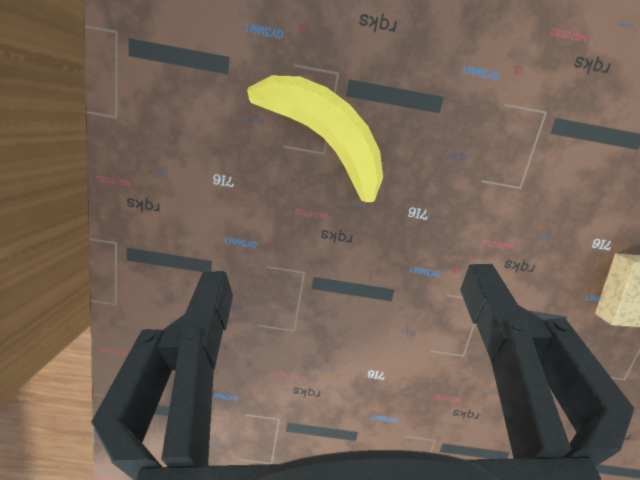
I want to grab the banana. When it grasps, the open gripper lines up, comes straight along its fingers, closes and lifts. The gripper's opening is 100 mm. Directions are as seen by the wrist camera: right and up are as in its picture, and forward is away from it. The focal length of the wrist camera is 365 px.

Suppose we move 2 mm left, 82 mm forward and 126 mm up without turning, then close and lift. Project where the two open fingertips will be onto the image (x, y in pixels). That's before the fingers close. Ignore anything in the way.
(258, 74) and (411, 70)

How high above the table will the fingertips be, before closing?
31 mm

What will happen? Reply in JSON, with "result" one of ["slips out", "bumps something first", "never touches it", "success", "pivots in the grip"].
{"result": "never touches it"}

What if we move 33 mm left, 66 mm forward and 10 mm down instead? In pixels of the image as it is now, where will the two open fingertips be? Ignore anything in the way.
(202, 287) and (367, 283)

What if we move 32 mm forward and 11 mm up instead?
(245, 254) and (439, 248)
